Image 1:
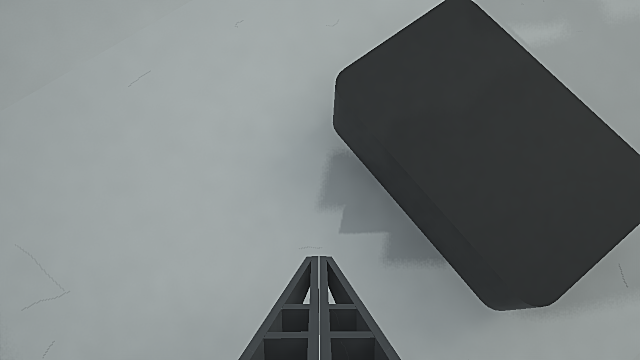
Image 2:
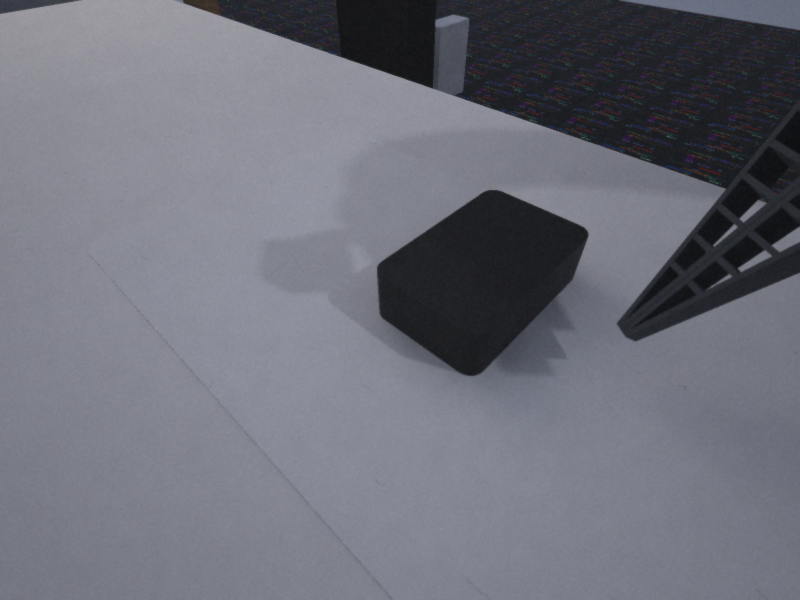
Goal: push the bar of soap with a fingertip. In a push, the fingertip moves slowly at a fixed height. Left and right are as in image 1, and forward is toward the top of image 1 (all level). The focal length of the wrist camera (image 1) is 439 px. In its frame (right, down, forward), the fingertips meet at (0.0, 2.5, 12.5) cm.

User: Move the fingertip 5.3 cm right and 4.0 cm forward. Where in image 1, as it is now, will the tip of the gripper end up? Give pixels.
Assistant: (487, 138)

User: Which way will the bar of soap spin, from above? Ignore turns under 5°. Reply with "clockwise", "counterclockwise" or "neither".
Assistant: neither

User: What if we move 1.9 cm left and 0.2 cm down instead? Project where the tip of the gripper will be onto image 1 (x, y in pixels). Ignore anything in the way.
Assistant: (254, 267)
